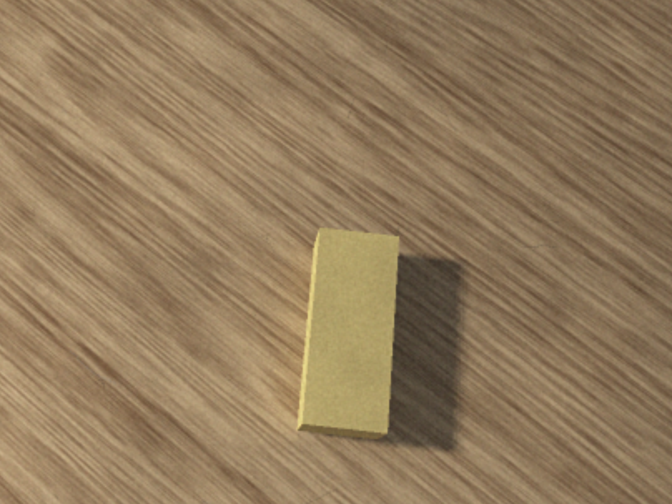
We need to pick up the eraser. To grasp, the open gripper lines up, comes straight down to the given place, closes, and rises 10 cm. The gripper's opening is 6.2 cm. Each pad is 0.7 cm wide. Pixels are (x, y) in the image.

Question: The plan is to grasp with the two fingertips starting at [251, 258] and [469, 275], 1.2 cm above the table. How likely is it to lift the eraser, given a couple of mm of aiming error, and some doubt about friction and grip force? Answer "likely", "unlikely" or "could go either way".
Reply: could go either way
